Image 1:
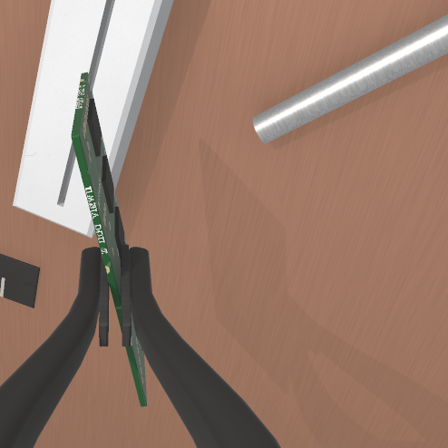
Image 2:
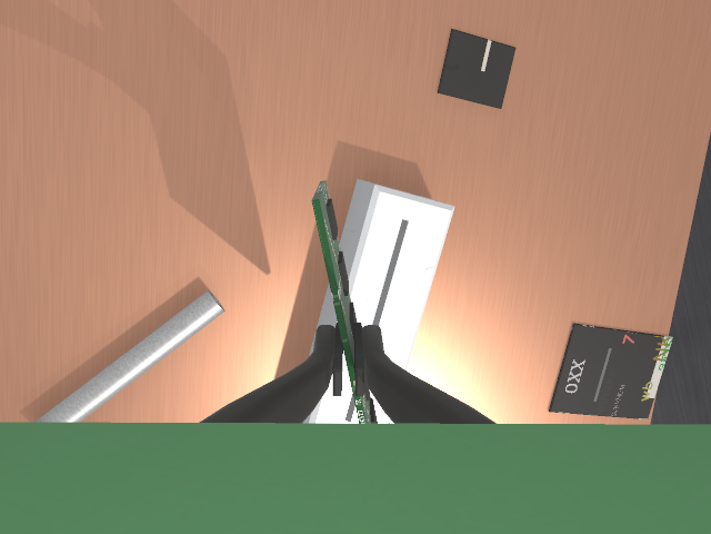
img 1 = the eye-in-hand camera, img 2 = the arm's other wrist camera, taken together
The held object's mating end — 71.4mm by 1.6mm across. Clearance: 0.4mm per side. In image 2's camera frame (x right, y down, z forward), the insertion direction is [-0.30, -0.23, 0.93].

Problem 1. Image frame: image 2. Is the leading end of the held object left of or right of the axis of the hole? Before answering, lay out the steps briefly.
Leading end at (349, 305), hole at (375, 323)
Gap along the axis ≈ 28.0 mm
Pushed straight in, it lands at (323, 280)
Its miss has a component of 52.2 px left
Scale that way ≈ 2.91 px/mm
Offset = 52.2 / 2.91 = 17.9 mm
Answer: Left

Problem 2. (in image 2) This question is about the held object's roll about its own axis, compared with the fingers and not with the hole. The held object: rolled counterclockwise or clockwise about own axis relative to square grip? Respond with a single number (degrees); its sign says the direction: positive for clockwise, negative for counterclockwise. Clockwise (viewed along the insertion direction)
-12

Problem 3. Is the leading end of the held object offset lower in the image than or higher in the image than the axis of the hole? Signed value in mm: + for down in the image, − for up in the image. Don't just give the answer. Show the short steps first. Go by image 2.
Leading end at (349, 305), hole at (375, 323)
Gap along the axis ≈ 28.0 mm
Pushed straight in, it lands at (323, 280)
Its miss has a component of 47.1 px up in the image
Scale that way ≈ 2.91 px/mm
Offset = 47.1 / 2.91 = 16.2 mm
Answer: -16.2

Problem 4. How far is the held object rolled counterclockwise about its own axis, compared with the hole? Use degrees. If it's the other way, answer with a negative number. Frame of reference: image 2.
27

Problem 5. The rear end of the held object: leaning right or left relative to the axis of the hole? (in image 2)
Left

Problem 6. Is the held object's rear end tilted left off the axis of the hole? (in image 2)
Yes
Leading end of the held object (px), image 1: (114, 204)
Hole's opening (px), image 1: (84, 106)
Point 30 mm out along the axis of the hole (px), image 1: (45, 142)
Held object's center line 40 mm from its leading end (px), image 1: (114, 291)
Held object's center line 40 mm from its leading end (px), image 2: (348, 358)
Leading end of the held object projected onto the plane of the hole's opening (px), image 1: (141, 163)

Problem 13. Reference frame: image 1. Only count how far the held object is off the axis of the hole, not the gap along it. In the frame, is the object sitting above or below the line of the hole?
Below

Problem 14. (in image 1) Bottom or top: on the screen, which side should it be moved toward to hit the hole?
top
